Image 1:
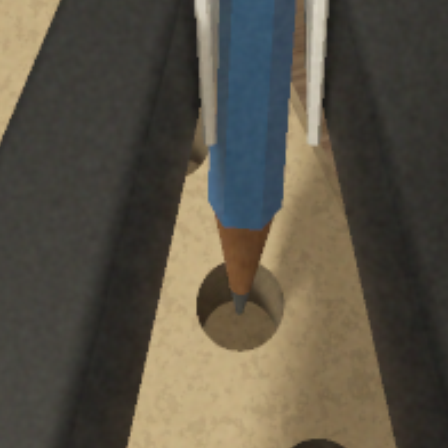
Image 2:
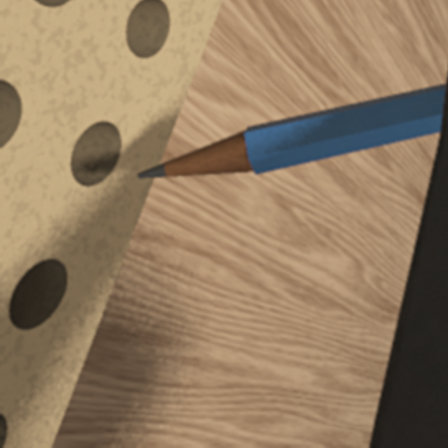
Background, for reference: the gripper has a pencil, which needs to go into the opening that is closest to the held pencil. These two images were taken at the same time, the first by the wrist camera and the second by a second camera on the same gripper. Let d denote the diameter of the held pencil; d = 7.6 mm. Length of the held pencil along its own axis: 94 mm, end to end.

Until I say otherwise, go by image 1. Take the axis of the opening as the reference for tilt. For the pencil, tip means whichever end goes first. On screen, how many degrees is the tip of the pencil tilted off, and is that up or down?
32°, down
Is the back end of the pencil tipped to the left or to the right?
right
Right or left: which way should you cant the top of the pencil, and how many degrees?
Left, 2 degrees
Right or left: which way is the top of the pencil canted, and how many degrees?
Right, 2 degrees
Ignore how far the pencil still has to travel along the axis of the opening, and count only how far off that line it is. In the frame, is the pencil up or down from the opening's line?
It's down from the line in the frame.
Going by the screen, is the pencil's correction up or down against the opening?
The correction is up on the screen.
